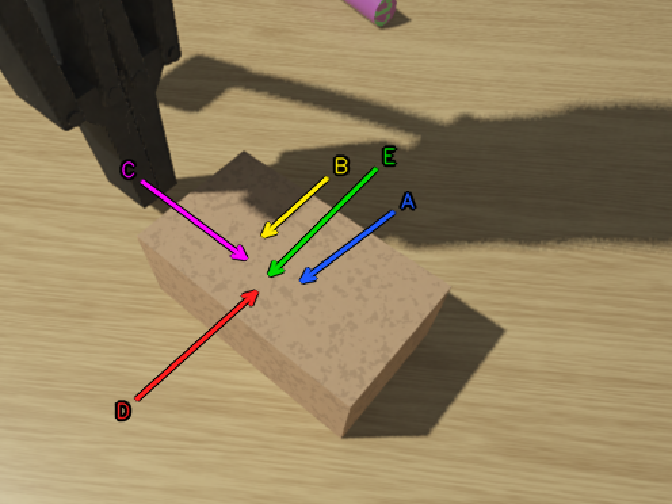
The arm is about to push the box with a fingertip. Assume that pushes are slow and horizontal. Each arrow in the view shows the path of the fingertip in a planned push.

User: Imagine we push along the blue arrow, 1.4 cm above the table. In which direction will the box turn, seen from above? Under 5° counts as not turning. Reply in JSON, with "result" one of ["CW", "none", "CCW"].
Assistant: {"result": "none"}
